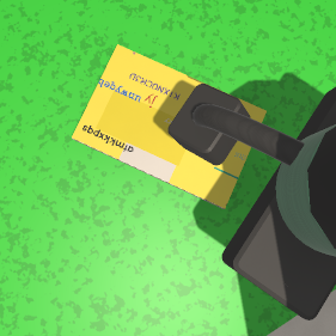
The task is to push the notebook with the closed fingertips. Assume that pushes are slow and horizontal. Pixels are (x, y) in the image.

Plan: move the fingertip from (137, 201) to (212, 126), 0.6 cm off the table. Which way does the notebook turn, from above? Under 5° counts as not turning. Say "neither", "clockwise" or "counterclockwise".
counterclockwise
